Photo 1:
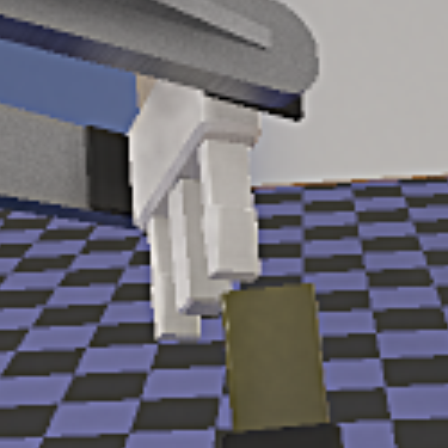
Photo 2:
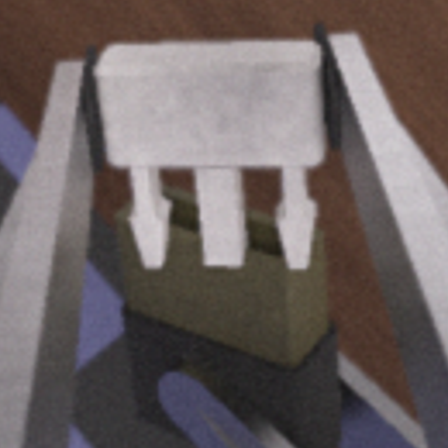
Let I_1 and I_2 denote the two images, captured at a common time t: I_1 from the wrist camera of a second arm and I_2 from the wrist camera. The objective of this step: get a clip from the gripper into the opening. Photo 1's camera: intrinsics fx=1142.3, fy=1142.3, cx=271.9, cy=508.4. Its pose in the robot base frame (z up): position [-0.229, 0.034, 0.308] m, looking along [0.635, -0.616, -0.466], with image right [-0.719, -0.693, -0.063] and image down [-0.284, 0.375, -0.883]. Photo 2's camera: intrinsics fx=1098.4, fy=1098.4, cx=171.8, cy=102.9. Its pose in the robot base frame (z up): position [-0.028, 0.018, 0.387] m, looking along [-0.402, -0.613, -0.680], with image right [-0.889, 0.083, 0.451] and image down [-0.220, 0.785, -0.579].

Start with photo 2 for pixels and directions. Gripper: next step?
Turn the clip 25° clockwise, as seen from its rear end. Move the clip 1 mm left and 12 mm to the far side. Then guide it straight in.
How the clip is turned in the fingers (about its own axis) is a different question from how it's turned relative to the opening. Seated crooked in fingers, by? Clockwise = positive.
+11°
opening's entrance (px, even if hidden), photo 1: [271, 333]
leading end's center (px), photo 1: [205, 309]
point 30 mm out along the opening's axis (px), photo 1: [253, 147]
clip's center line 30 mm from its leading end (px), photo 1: [188, 116]
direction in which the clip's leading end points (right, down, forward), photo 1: [0.09, 0.98, -0.20]
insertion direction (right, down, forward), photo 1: [0.09, 0.98, -0.20]
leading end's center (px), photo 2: [226, 256]
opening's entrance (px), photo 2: [215, 223]
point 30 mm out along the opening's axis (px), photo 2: [199, 64]
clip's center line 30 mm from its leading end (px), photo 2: [209, 88]
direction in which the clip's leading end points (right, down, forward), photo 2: [0.10, 0.88, 0.45]
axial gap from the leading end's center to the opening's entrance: 2 mm
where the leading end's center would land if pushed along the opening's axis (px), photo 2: [227, 264]
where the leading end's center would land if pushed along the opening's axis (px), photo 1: [206, 319]
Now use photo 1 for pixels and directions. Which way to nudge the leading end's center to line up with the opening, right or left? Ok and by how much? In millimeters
right, 9 mm
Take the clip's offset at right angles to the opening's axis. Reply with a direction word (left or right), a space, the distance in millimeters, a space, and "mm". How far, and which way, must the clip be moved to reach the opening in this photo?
right 9 mm
